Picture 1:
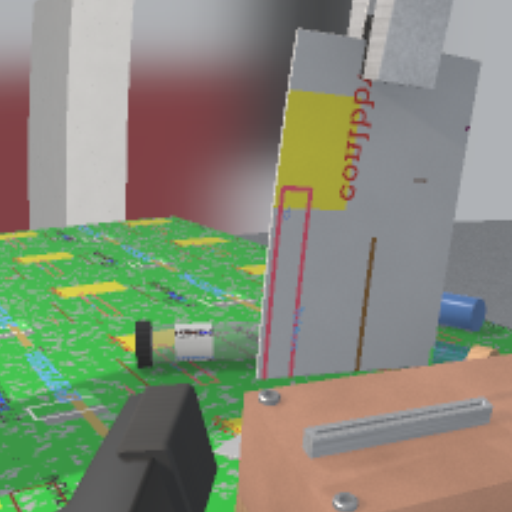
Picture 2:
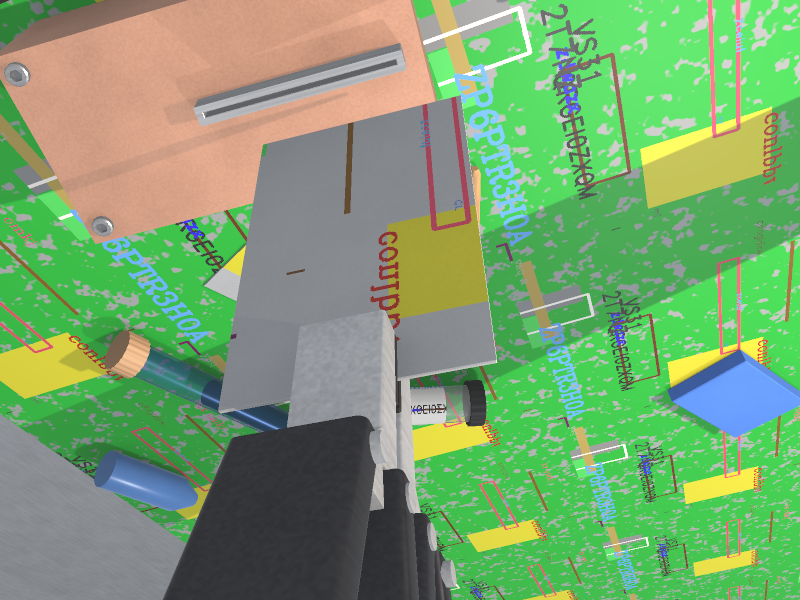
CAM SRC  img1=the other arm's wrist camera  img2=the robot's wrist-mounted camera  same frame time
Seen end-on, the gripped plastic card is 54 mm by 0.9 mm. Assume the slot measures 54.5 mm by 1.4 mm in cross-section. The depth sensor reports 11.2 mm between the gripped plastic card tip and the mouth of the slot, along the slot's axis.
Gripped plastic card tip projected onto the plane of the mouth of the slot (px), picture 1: [343, 407]
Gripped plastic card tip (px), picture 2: [359, 121]
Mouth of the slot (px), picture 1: [404, 416]
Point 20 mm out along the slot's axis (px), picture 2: [293, 117]
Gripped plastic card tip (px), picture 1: [348, 371]
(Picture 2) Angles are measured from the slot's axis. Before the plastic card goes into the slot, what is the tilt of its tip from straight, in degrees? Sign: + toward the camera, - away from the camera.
+12°
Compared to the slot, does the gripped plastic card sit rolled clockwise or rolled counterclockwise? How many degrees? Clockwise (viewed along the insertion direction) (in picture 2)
1° counterclockwise
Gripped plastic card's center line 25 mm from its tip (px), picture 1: [359, 280]
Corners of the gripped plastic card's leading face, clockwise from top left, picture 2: [267, 143], [455, 96], [456, 98], [269, 145]
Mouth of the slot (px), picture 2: [298, 89]
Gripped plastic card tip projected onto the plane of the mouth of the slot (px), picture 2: [360, 105]
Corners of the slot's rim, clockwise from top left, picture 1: [317, 430], [479, 401], [482, 404], [319, 433]
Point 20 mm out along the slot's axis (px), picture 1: [416, 353]
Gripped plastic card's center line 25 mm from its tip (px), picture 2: [358, 181]
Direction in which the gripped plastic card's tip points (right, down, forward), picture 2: [-0.02, -0.73, 0.68]
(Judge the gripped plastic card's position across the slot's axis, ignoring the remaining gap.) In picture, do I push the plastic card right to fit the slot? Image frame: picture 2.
No
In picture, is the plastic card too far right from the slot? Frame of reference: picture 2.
Yes
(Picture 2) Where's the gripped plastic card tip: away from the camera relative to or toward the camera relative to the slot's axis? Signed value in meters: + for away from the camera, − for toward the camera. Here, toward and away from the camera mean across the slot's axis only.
0.0023
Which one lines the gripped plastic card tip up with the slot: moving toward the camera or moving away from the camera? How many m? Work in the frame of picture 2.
0.0023 m toward
